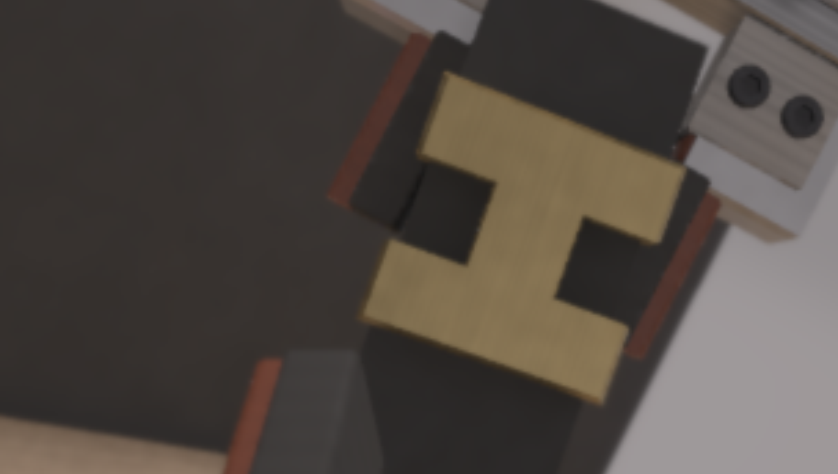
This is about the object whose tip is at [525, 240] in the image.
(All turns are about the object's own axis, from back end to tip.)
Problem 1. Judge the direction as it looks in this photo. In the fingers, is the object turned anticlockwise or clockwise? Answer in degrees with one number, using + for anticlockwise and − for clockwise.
8
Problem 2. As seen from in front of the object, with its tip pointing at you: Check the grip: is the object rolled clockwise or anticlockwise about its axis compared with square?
anticlockwise
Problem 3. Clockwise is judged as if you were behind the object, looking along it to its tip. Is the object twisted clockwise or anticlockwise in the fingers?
clockwise
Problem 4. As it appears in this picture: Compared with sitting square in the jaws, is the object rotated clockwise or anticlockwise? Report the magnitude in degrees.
anticlockwise, 8 degrees
